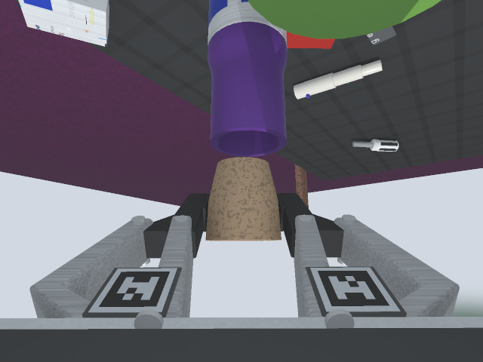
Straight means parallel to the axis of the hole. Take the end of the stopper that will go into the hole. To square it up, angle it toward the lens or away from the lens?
Away from the lens

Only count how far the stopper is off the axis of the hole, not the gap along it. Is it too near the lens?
Yes

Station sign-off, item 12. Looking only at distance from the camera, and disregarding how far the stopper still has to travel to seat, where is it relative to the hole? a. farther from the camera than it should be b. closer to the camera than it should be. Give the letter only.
b

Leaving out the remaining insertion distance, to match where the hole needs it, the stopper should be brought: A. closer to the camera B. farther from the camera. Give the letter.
B

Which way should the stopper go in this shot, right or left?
It should go right.

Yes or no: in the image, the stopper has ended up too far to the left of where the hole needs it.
Yes
